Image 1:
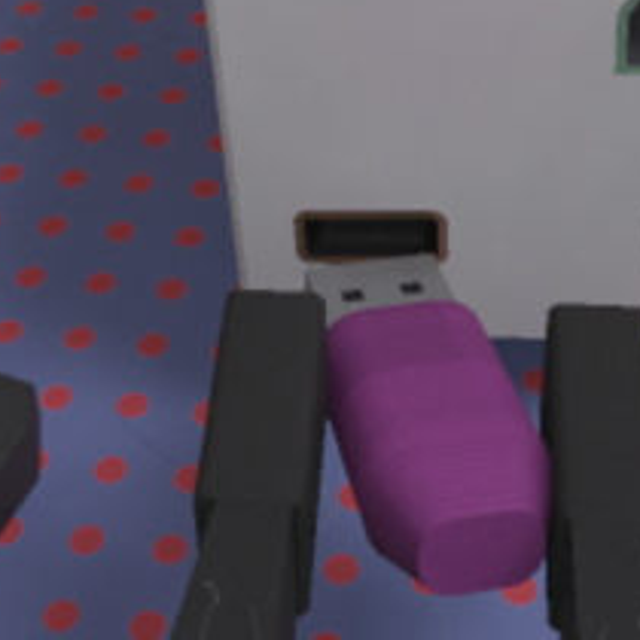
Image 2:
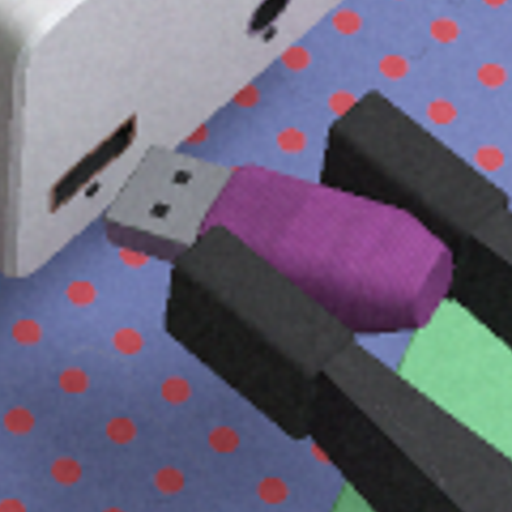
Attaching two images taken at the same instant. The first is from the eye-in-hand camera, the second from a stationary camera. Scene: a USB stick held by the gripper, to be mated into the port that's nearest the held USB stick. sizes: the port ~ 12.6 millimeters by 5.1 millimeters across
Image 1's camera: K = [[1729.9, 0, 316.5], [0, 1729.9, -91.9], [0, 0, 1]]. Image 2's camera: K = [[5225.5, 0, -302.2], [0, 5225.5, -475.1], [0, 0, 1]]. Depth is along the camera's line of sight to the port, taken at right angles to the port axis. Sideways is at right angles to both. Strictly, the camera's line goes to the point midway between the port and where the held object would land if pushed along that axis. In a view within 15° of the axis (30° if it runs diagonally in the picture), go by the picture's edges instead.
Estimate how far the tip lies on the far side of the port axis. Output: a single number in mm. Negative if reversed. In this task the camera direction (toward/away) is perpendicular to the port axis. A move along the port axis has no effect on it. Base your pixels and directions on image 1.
0.2
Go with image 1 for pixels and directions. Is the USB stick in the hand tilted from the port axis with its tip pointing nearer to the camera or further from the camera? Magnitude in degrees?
further, 16.1°
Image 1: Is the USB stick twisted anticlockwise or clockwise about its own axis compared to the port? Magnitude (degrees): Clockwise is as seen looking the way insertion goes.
clockwise, 2.7°
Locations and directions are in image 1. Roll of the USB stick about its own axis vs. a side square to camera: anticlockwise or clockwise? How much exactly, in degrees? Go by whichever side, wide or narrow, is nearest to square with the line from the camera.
clockwise, 18.5°
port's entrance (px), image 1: (371, 237)
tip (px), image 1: (369, 281)
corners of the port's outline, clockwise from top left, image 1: (302, 217), (437, 217), (439, 258), (306, 256)
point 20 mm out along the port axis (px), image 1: (358, 405)
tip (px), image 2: (128, 193)
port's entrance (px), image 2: (92, 163)
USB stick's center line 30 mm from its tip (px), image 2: (369, 268)
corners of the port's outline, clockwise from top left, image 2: (55, 185), (132, 118), (130, 142), (53, 209)
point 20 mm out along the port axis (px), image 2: (223, 272)
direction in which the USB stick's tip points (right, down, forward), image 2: [-0.84, -0.21, 0.50]
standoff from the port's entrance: 5.5 mm
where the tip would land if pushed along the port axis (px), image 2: (93, 164)
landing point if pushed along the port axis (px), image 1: (372, 239)
